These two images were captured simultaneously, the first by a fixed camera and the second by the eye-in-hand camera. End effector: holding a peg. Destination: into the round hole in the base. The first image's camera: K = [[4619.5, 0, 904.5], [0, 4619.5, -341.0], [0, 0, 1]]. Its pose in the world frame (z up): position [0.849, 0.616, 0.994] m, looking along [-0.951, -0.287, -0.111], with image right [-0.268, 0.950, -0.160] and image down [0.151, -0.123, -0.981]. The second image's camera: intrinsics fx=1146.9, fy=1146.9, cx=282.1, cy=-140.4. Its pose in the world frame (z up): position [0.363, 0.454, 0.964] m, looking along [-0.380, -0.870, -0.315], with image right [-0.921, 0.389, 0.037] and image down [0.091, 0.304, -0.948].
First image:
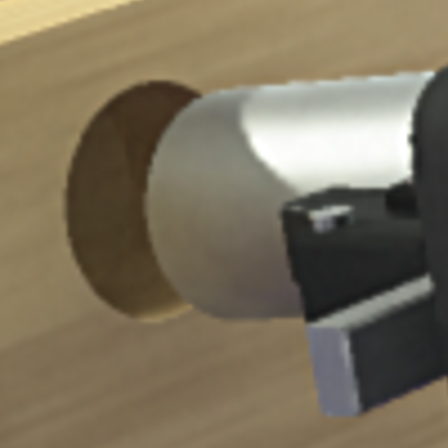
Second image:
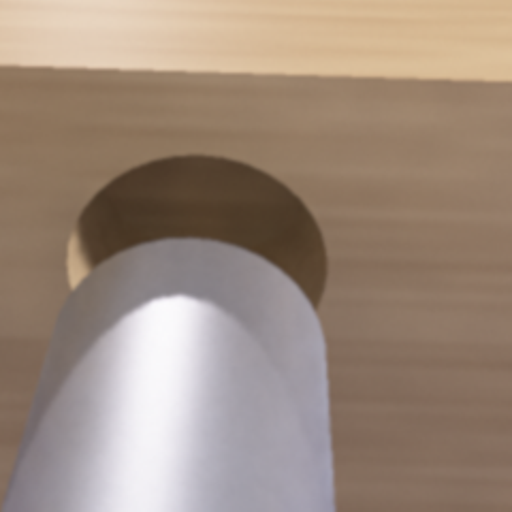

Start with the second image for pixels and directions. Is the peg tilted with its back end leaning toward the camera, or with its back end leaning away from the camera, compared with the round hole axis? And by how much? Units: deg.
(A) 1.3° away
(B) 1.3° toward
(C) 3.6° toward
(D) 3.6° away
C
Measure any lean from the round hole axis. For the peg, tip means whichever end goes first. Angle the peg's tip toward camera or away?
toward
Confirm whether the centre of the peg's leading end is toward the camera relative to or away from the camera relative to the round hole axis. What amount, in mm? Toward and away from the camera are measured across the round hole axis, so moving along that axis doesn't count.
0 mm
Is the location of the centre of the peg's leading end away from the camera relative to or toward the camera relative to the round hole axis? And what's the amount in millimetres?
0 mm
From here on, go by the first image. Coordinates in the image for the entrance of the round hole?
(157, 200)
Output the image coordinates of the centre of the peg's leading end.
(224, 205)
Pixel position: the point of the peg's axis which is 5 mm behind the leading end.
(251, 203)
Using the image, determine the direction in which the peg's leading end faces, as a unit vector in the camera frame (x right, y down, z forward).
[-0.76, 0.12, 0.64]
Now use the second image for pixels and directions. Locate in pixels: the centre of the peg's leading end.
(189, 347)
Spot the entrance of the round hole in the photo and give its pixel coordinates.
(197, 267)
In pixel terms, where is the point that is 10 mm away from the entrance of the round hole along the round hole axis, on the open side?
(191, 327)
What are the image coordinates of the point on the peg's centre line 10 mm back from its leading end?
(181, 415)
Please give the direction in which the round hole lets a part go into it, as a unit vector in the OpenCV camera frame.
[0.00, -0.32, 0.95]
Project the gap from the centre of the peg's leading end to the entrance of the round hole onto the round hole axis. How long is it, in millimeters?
12 mm
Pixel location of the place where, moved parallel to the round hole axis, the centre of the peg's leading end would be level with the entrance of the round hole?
(197, 270)
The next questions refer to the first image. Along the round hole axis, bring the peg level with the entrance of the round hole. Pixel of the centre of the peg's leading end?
(158, 203)
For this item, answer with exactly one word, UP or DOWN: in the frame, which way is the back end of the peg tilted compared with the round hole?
UP
